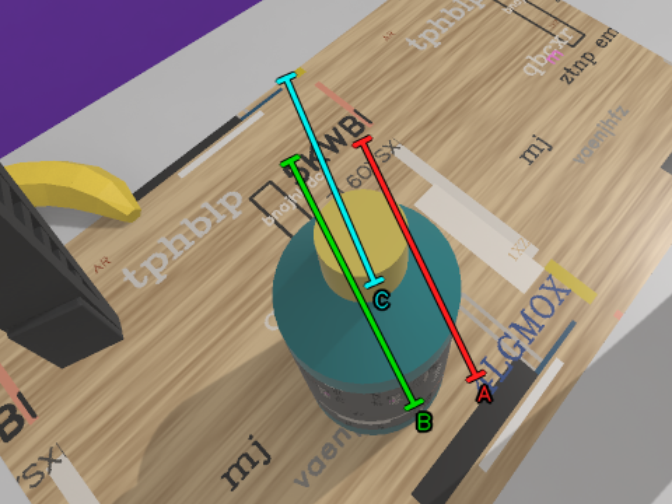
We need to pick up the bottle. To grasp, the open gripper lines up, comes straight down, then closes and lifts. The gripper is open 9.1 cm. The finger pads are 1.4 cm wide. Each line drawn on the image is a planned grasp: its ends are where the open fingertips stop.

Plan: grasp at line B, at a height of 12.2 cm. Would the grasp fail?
No.
